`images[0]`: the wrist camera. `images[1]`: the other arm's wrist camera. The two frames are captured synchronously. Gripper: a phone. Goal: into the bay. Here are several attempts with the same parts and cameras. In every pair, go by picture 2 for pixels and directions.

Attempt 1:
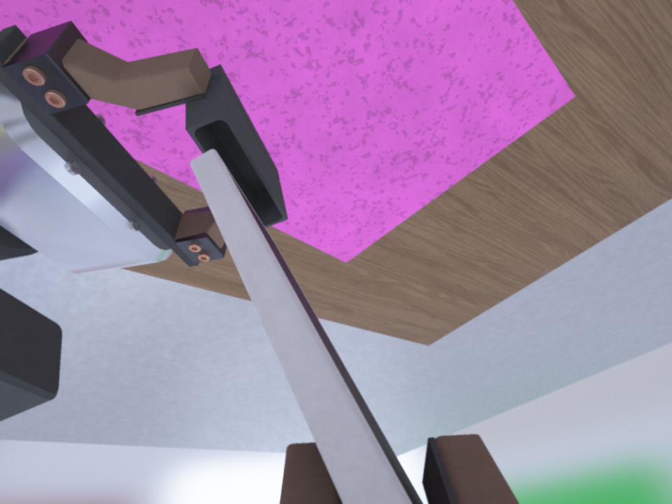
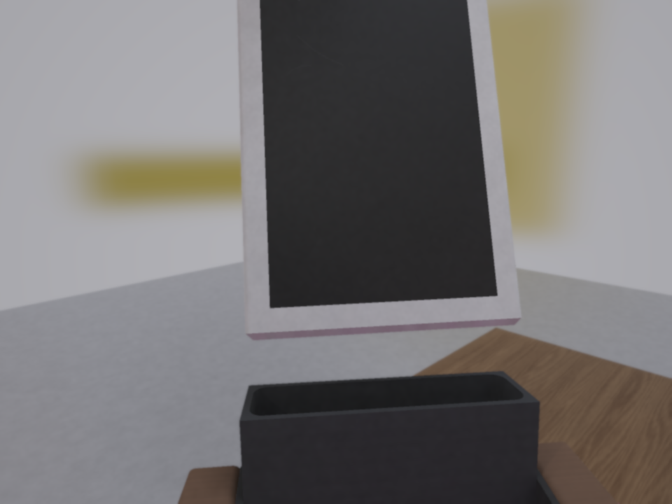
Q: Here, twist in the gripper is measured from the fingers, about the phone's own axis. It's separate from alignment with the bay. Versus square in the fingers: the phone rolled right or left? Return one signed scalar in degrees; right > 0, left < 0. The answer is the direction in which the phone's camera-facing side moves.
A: 20
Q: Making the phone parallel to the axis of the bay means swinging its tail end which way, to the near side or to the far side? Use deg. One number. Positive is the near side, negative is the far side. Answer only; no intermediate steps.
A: 14
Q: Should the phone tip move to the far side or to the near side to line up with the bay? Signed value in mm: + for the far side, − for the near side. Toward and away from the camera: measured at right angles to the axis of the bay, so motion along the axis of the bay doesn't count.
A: 3
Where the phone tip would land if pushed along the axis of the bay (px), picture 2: (383, 401)
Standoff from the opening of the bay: 13 mm

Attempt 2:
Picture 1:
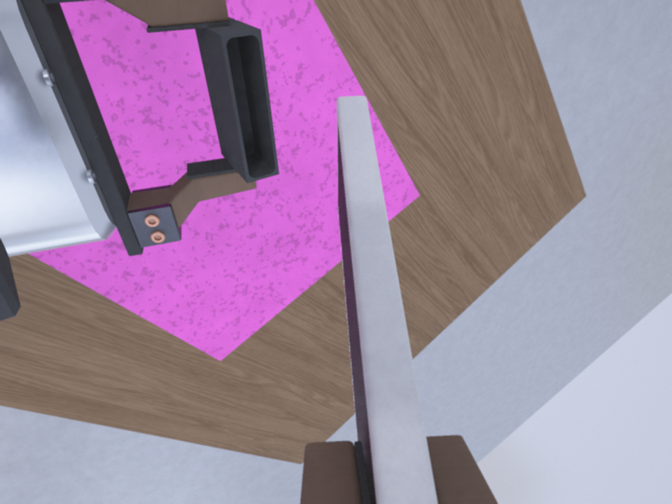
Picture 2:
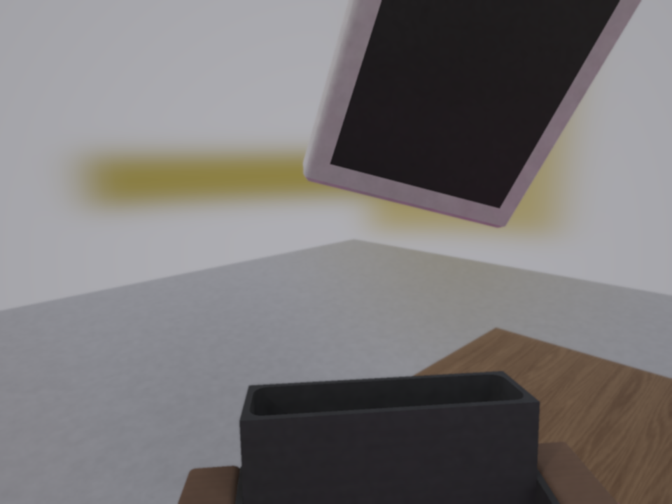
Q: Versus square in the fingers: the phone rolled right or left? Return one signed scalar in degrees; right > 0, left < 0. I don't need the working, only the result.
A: 3
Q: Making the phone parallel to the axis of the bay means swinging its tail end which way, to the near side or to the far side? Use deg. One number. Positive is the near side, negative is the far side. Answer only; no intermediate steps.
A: -23
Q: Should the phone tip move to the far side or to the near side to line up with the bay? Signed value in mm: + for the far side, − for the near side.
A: -19
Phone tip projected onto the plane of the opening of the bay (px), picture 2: (405, 355)
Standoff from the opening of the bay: 35 mm

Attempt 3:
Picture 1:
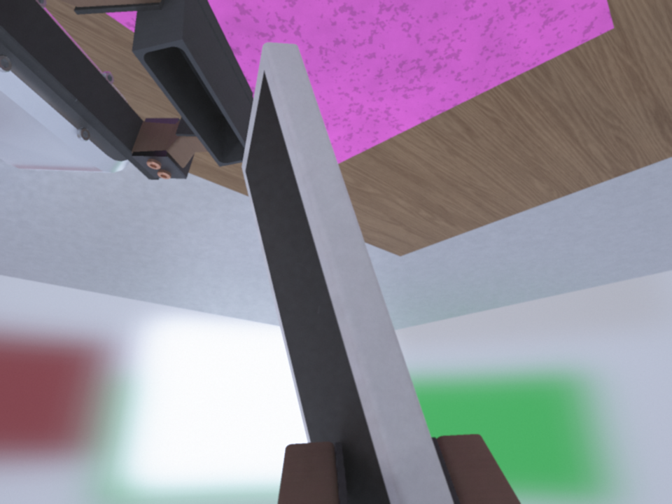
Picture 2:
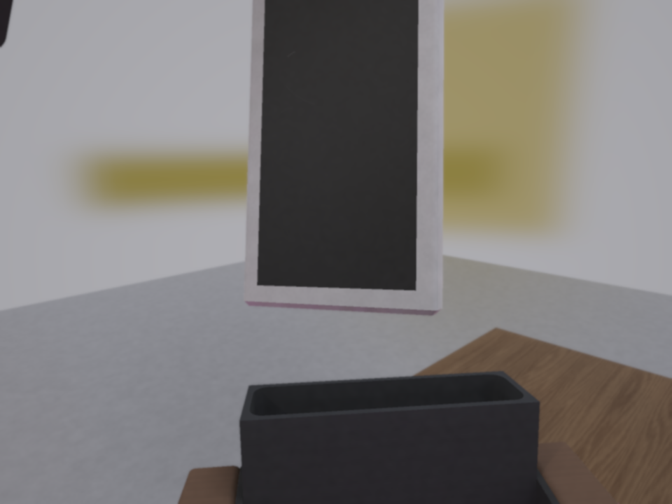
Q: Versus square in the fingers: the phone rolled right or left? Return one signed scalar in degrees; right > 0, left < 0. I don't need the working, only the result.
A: -14
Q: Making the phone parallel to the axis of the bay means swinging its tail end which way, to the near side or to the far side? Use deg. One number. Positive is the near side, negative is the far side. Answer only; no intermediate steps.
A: 10
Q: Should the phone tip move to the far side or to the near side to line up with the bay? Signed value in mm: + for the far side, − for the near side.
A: -20
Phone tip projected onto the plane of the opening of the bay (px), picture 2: (338, 353)
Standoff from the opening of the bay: 11 mm

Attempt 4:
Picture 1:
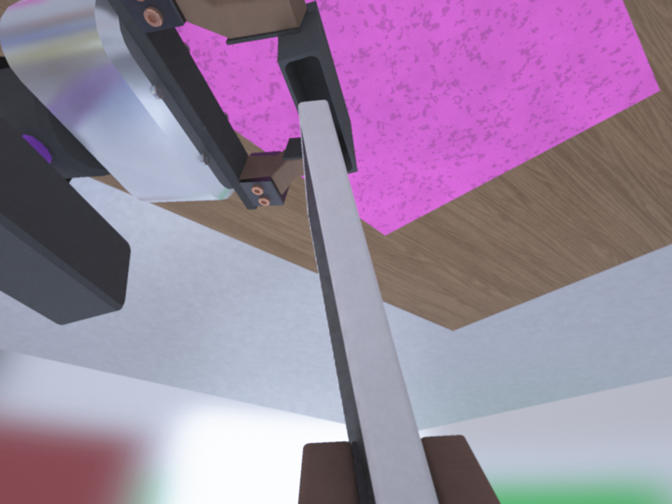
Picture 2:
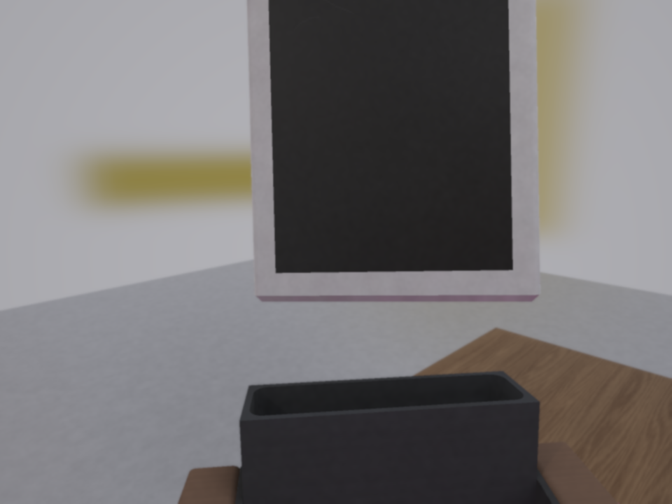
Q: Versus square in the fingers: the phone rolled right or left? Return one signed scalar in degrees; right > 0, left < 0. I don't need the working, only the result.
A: 3
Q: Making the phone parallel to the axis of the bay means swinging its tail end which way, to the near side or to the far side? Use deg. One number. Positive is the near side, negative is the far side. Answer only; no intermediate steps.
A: 6
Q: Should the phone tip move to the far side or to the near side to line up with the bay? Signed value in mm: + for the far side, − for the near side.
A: 3
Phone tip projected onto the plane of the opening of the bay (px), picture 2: (390, 401)
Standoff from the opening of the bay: 18 mm

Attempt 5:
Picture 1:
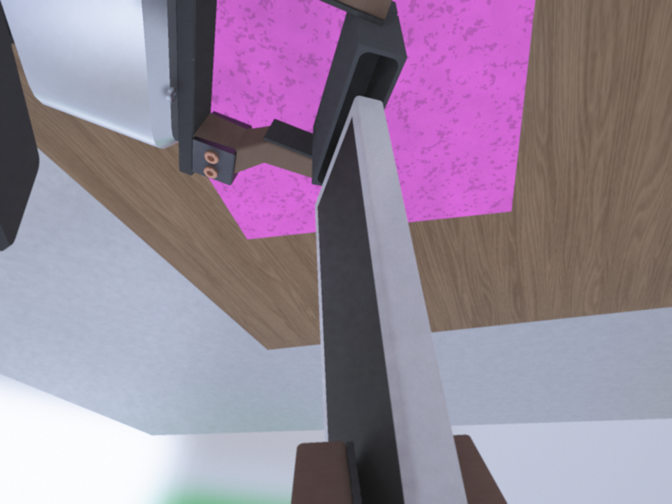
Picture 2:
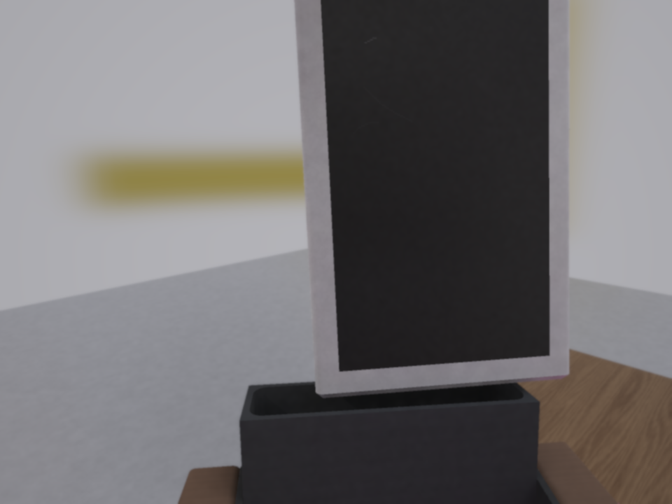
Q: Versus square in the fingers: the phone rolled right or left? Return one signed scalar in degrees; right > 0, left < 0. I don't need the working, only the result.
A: -14
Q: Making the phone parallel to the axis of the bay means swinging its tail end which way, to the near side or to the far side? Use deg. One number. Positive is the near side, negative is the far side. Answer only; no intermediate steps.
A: 2
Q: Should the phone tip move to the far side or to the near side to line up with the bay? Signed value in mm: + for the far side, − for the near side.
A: -3
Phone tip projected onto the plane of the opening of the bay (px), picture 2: (439, 388)
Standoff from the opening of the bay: 1 mm

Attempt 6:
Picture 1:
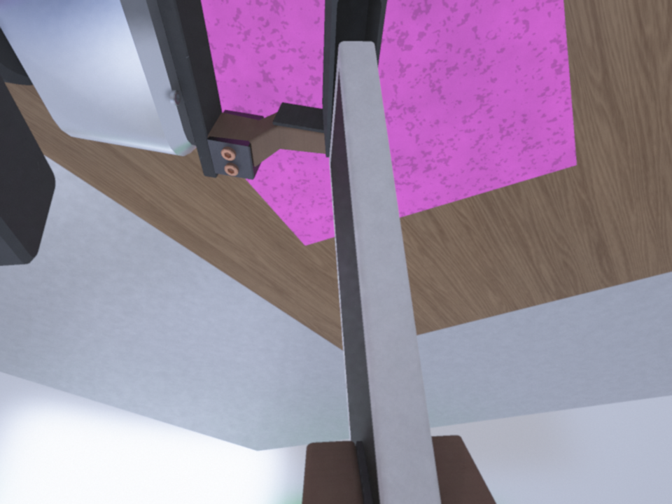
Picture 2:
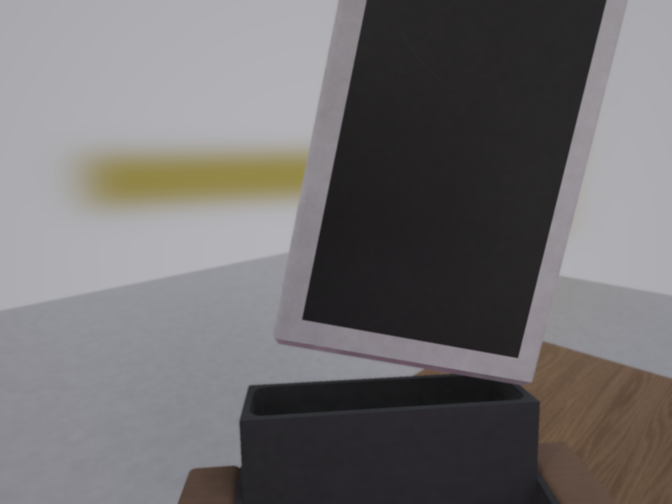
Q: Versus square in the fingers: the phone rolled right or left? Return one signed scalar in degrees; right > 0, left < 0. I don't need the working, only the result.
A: 0
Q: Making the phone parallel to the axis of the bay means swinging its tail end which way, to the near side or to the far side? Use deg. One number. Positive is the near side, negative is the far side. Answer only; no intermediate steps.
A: 4
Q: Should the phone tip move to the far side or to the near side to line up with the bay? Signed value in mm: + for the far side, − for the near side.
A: 1
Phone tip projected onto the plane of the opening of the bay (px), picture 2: (400, 396)
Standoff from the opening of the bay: 7 mm
